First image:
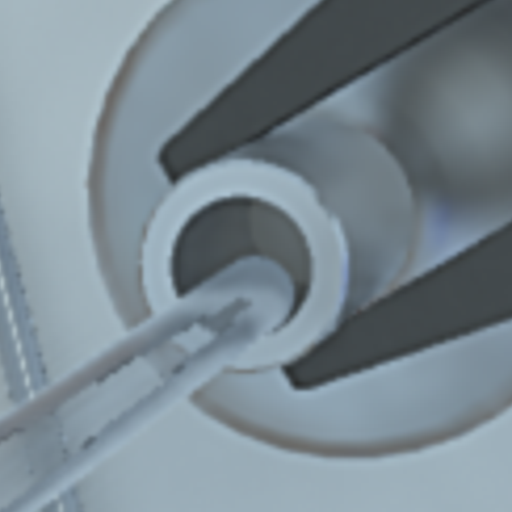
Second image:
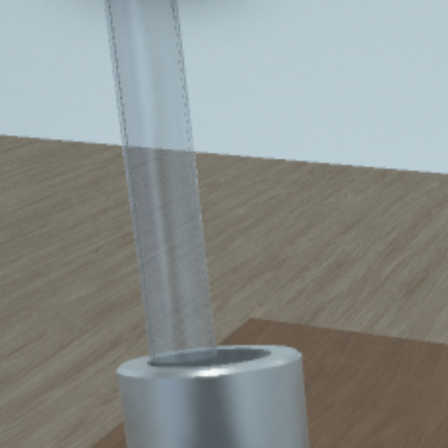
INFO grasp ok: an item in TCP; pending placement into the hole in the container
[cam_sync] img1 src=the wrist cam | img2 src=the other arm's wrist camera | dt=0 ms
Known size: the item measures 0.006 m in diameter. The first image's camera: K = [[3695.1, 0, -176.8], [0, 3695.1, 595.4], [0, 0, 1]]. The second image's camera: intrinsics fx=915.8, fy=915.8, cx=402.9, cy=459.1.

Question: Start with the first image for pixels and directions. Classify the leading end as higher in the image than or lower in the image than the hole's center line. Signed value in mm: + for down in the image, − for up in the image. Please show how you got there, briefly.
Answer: Leading end at [255, 294], hole at [241, 267]
Gap along the axis ≈ 0.1 mm
Pushed straight in, it lands at [256, 294]
Its miss has a component of 26.0 px down in the image
Scale that way ≈ 12.83 px/mm
Offset = 26.0 / 12.83 = 2.0 mm
=> 2.0
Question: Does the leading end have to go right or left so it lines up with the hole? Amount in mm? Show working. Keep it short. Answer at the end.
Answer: Leading end at [255, 294], hole at [241, 267]
Gap along the axis ≈ 0.1 mm
Pushed straight in, it lands at [256, 294]
Its miss has a component of 16.0 px right
Scale that way ≈ 12.74 px/mm
Offset = 16.0 / 12.74 = 1.3 mm
=> left, 1.3 mm
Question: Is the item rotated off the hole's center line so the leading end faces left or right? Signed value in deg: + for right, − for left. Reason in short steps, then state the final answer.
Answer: Leading end at [255, 294]
50 mm back along its center line: [97, 406]
If it were straight, that would be at [97, 406]
The difference has a component of 0.0 px right
At about 15.02 px/mm, that's 0.0 / 15.02 = 0.0 mm
Its rear end leans asin(0.0 / 50) = 0° that way
=> 0
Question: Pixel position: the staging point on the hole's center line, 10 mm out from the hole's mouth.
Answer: [213, 286]
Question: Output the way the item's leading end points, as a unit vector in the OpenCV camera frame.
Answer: [0.31, -0.22, 0.92]
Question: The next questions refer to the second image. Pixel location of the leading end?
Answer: [183, 357]
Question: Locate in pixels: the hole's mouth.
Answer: [210, 357]
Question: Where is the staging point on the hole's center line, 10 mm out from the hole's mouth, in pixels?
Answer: [197, 245]
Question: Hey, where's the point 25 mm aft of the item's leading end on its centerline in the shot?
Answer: [148, 62]
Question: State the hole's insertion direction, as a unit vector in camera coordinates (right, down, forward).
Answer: [0.06, 0.97, 0.25]
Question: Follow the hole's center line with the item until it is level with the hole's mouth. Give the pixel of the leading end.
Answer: [183, 359]
